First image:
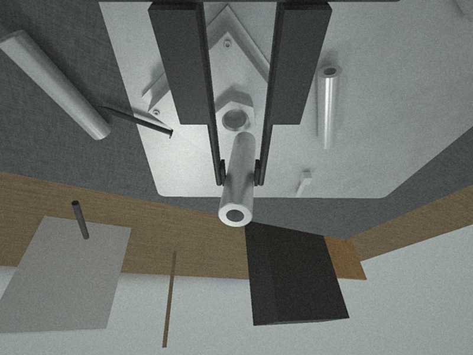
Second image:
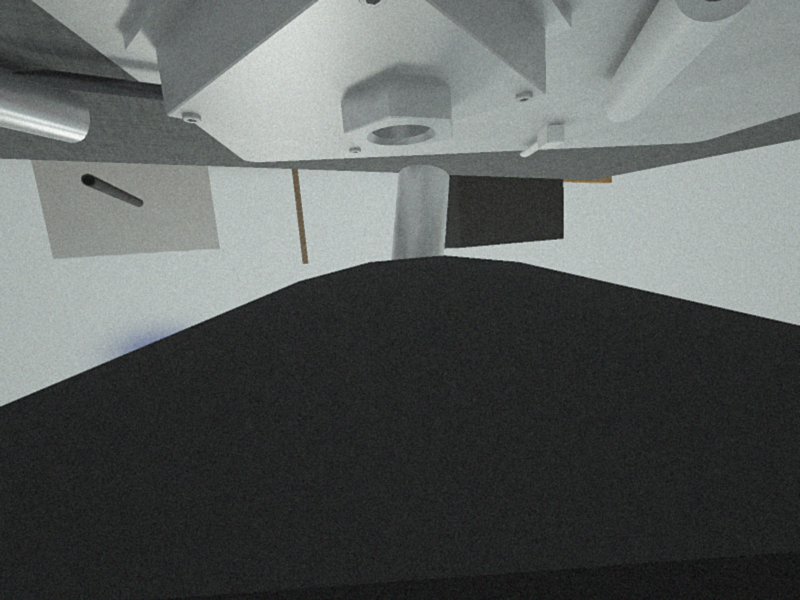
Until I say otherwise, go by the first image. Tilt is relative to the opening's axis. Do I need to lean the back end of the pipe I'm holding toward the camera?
No.
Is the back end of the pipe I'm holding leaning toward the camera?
Yes.
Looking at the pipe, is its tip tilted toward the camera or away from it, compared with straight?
away
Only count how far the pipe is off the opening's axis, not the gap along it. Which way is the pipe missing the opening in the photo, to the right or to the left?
It's missing it to the right.
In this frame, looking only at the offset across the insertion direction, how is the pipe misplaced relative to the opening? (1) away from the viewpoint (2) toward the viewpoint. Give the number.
1
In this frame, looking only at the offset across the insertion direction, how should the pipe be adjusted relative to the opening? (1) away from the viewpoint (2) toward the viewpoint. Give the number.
2
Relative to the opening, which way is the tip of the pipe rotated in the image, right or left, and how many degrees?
Right, 7 degrees
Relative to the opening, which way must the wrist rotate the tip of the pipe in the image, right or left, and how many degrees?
Left, 7 degrees
